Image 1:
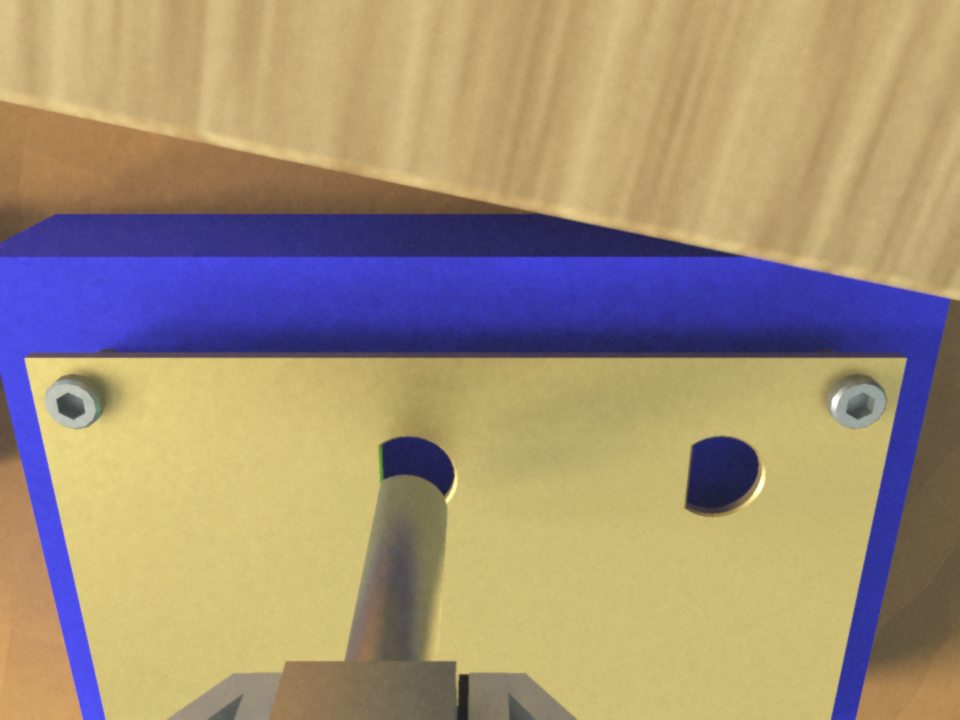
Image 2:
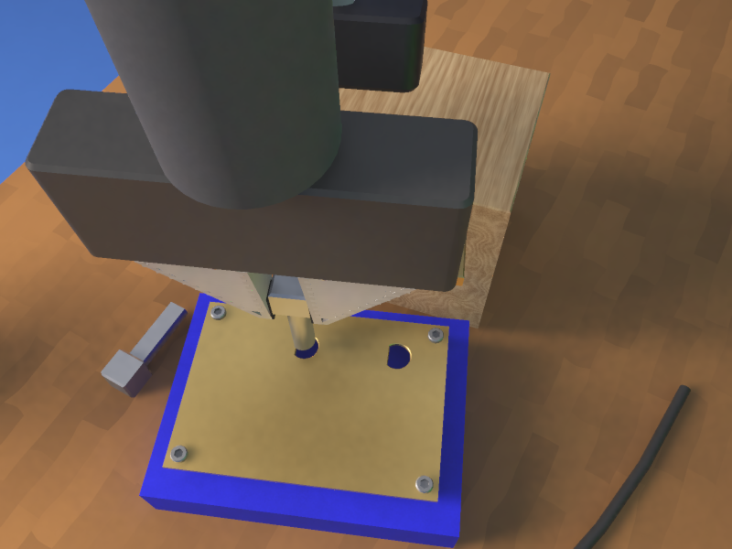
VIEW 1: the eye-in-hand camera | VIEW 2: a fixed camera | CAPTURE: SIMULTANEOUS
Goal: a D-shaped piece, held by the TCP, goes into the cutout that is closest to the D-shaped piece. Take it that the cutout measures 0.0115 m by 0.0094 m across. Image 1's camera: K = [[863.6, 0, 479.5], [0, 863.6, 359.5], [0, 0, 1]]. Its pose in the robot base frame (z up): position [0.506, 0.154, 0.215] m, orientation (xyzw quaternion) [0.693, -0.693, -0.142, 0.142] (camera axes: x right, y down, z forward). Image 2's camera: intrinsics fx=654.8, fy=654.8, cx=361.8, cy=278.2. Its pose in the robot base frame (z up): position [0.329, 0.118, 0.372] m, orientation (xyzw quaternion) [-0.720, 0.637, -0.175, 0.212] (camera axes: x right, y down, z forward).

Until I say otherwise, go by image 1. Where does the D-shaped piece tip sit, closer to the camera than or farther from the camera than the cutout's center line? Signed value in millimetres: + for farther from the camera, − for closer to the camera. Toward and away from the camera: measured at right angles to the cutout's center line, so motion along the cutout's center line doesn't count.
0.4
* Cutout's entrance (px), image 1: (410, 477)
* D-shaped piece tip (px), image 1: (406, 511)
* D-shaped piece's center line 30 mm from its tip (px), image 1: (379, 696)
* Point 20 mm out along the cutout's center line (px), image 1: (396, 573)
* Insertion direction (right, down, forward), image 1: [0.00, -0.39, 0.92]
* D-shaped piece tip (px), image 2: (303, 339)
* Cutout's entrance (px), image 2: (305, 346)
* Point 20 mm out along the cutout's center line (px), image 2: (300, 324)
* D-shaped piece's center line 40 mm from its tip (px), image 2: (292, 290)
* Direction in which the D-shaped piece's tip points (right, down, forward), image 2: [0.02, 0.53, 0.85]
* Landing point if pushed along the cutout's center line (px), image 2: (304, 346)
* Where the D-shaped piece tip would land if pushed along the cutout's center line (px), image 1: (410, 480)
